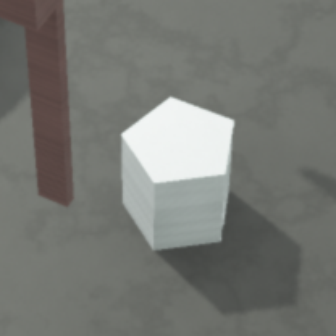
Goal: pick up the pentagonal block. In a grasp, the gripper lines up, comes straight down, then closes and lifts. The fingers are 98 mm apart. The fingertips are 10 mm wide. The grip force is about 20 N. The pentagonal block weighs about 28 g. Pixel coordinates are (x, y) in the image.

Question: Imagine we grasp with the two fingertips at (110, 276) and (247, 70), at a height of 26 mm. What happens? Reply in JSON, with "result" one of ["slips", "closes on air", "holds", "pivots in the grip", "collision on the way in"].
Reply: {"result": "holds"}
